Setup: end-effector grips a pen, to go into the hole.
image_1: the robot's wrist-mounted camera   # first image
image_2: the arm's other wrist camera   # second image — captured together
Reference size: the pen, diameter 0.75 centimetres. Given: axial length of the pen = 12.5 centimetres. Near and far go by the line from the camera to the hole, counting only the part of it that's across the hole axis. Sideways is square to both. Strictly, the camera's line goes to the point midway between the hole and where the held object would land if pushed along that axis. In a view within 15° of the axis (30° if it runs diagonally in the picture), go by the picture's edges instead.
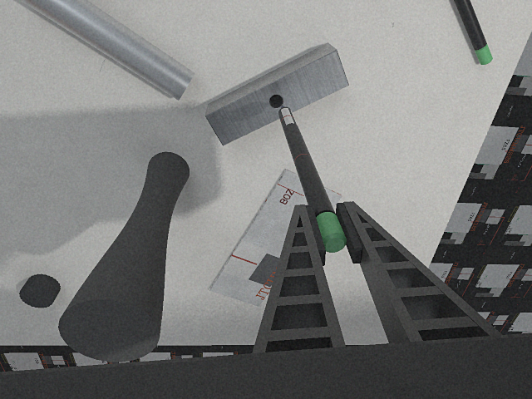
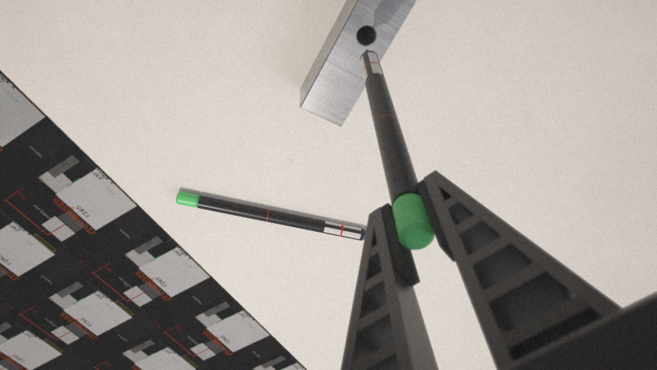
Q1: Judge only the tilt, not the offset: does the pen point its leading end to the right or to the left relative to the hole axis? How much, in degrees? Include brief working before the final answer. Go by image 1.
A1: Leading end at (282, 106)
50 mm back along its center line: (295, 140)
If it were straight, that would be at (293, 140)
The difference has a component of 2.2 px to the right
At about 2.18 px/mm, that's 2.2 / 2.18 = 1.0 mm
Its tail end leans asin(1.0 / 50) = 1° that way, so its leading end points to the left
Answer: 1° left
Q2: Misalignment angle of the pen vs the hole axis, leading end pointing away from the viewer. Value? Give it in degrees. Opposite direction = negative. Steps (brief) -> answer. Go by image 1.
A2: If it were straight, the pen would be seen about 19° from end-on
It's seen about 20° from end-on
Its tail end leans 20 - 19 = 1° away from the viewer, so its leading end points toward the viewer
Answer: -1
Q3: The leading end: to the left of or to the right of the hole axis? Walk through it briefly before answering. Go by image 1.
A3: Leading end at (282, 106), hole at (276, 101)
Gap along the axis ≈ 12.8 mm
Pushed straight in, it lands at (280, 99)
Its miss has a component of 4.4 px to the right
Scale that way ≈ 1.65 px/mm
Offset = 4.4 / 1.65 = 2.7 mm
Answer: right
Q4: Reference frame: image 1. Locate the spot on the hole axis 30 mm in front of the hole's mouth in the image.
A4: (280, 118)
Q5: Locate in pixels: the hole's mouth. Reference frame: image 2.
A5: (366, 35)
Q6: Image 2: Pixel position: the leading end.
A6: (366, 50)
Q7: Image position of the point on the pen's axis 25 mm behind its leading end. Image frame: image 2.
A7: (372, 71)
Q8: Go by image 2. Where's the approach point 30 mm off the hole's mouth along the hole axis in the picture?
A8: (374, 57)
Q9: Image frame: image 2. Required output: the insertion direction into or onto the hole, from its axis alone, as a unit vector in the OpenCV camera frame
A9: [-0.04, -0.54, 0.84]
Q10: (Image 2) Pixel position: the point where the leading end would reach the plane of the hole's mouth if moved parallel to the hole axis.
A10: (363, 41)
